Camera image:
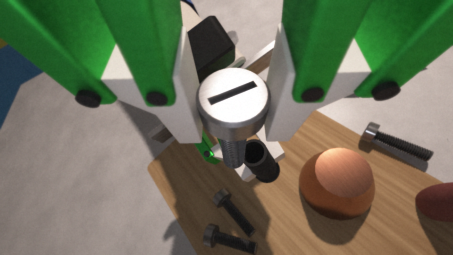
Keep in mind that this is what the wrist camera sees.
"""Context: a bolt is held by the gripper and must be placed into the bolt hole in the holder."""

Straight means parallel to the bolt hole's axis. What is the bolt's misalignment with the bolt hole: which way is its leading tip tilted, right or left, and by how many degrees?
Left, 20 degrees
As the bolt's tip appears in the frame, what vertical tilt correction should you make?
Tip tilted up
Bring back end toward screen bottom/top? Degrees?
Toward screen bottom, 2°
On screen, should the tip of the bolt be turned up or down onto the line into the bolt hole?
up
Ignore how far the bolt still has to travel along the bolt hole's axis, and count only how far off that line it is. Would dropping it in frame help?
No
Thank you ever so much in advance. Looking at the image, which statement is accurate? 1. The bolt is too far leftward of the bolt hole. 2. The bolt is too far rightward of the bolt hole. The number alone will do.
1
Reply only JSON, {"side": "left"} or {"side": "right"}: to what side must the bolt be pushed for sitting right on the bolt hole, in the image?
{"side": "right"}
